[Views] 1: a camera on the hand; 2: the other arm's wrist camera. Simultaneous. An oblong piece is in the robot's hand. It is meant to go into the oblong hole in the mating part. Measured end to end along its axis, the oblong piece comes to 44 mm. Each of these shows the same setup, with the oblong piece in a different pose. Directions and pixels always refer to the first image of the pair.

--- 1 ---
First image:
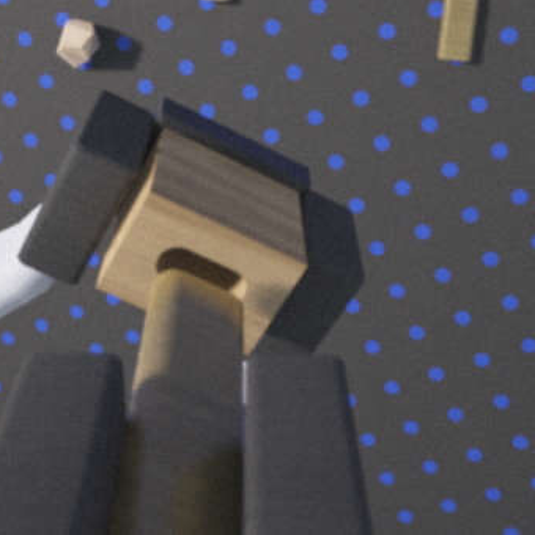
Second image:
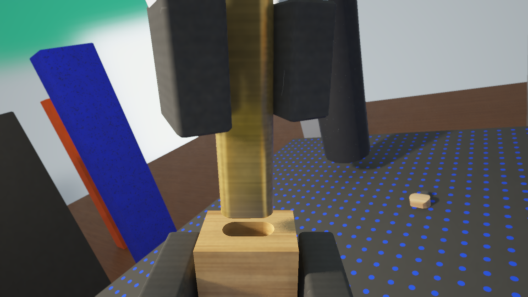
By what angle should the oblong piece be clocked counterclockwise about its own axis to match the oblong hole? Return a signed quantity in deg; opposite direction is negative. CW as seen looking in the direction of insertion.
0
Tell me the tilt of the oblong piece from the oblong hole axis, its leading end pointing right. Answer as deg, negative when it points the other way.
0
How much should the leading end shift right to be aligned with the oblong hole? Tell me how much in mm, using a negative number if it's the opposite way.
0
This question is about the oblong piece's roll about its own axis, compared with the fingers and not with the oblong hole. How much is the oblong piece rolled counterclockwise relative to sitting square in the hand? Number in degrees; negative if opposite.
-28
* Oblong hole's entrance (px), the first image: (201, 276)
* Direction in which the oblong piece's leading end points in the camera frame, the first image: [0.00, -0.38, 0.93]

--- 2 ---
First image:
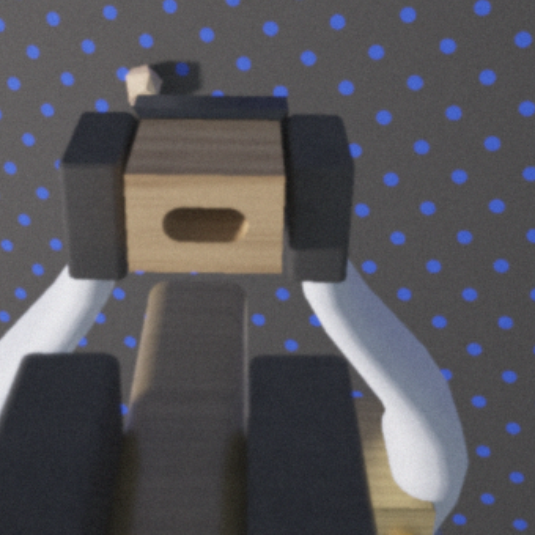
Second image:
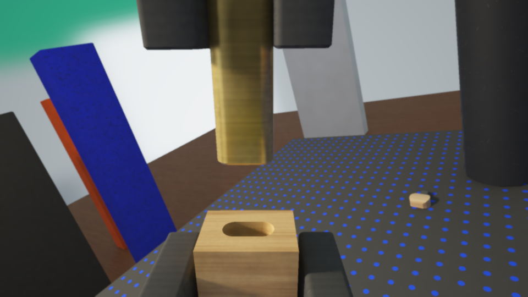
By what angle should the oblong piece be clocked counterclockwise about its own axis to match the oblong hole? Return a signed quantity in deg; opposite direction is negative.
0
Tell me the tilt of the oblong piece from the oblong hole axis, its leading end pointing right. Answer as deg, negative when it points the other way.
0
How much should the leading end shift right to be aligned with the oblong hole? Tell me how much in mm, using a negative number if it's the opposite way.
0
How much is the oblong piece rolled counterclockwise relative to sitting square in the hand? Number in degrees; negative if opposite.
0
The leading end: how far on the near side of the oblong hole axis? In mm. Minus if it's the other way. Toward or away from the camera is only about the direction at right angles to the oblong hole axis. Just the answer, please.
0
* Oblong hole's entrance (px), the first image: (204, 225)
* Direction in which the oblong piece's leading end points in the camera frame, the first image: [0.00, -0.38, 0.93]

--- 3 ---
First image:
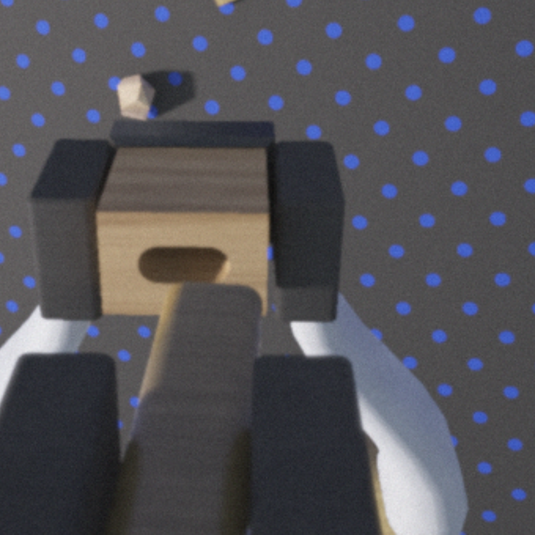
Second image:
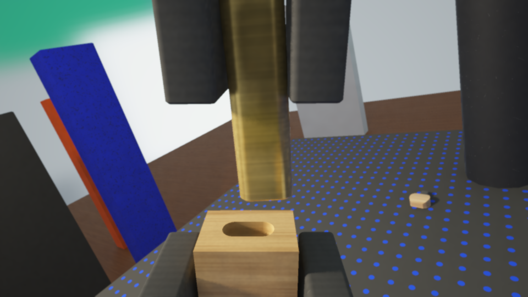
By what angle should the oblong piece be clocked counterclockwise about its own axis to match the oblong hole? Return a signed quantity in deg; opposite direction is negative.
0
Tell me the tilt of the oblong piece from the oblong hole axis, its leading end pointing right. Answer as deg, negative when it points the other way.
3
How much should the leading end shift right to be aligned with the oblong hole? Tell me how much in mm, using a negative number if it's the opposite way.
-4
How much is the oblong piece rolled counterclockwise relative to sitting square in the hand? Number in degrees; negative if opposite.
0
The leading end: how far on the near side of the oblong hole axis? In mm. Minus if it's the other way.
1
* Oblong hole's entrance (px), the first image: (183, 265)
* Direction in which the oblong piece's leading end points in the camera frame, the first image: [0.06, -0.36, 0.93]

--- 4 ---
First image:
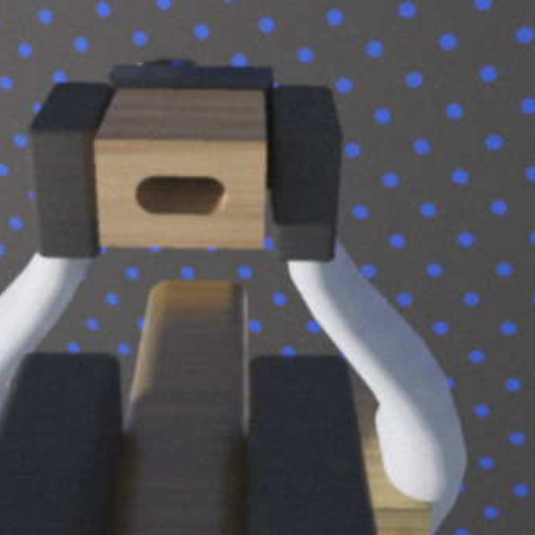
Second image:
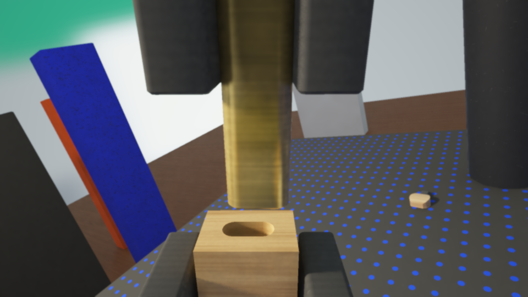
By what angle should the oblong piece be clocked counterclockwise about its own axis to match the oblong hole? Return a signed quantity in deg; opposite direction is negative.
0
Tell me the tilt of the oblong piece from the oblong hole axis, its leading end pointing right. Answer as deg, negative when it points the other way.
0
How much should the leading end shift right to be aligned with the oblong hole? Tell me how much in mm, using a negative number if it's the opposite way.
-4
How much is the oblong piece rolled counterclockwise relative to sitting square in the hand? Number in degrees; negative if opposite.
0
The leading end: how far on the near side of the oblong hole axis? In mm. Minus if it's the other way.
-7
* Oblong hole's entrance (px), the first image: (181, 195)
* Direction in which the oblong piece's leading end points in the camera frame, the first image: [0.00, -0.38, 0.93]

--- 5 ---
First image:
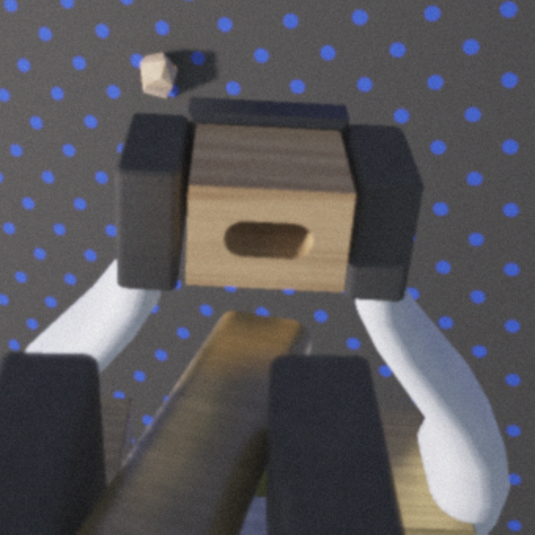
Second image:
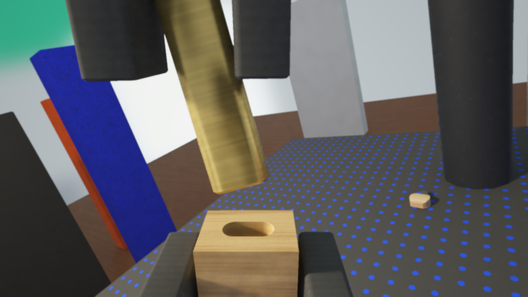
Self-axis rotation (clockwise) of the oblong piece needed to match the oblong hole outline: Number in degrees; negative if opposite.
1
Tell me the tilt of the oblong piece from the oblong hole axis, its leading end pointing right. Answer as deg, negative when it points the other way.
14
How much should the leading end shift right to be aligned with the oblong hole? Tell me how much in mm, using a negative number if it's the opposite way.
1
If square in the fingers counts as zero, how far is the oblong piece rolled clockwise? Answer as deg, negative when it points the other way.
3
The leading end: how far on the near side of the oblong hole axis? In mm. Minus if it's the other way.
-5
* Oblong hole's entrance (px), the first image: (268, 240)
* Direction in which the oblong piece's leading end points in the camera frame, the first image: [0.25, -0.17, 0.95]

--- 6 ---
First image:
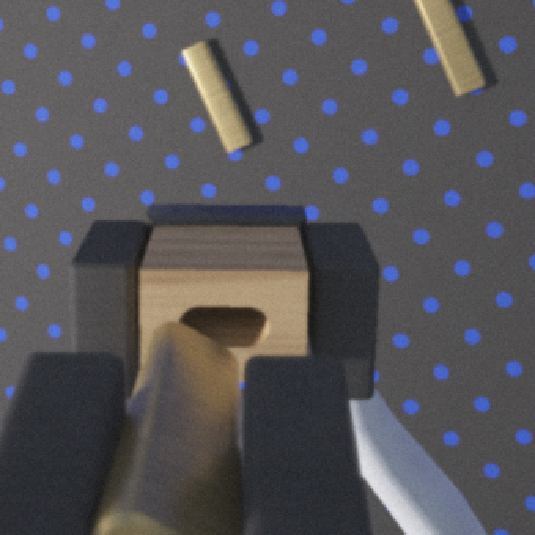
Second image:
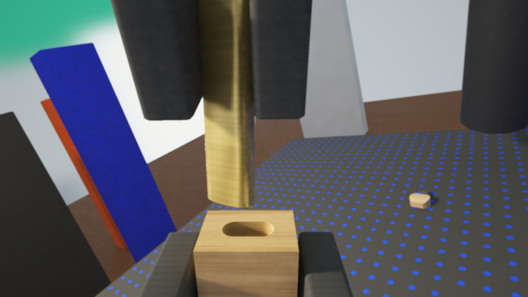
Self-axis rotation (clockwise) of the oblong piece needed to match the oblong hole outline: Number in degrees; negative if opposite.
-29
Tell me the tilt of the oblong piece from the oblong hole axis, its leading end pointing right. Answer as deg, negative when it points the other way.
0
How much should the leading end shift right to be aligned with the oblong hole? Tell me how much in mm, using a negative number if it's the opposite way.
3
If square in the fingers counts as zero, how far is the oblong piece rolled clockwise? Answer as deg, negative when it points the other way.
29
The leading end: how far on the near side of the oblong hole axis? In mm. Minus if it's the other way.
0
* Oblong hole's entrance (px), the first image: (223, 326)
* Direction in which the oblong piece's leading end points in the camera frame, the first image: [-0.02, -0.05, 1.00]
